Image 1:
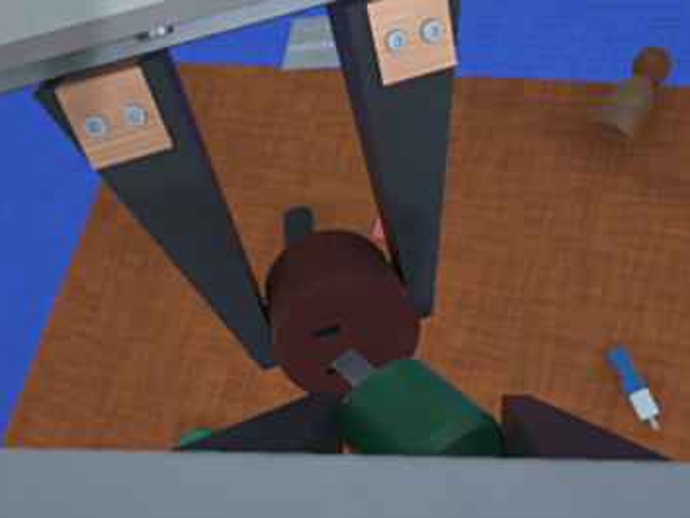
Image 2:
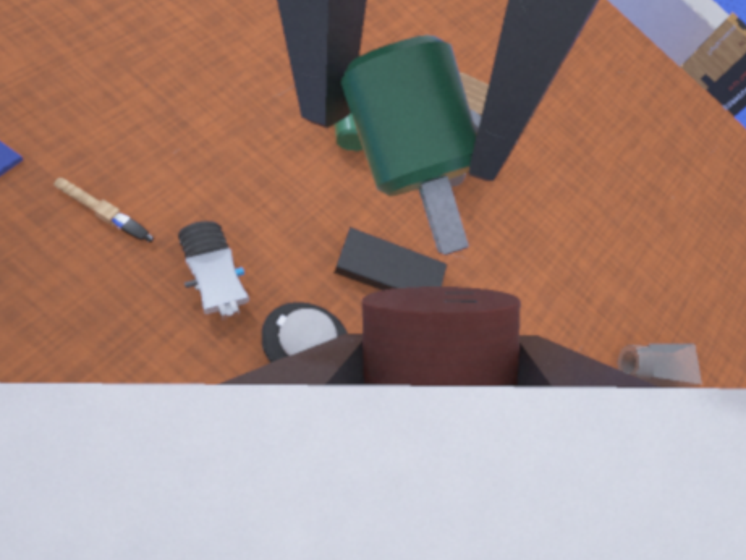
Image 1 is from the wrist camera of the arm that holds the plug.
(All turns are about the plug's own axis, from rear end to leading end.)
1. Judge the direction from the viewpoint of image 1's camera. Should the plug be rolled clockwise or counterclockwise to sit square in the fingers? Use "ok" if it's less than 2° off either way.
clockwise

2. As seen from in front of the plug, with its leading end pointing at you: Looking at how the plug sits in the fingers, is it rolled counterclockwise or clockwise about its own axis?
clockwise

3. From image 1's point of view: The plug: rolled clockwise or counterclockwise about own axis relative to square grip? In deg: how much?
counterclockwise, 18°
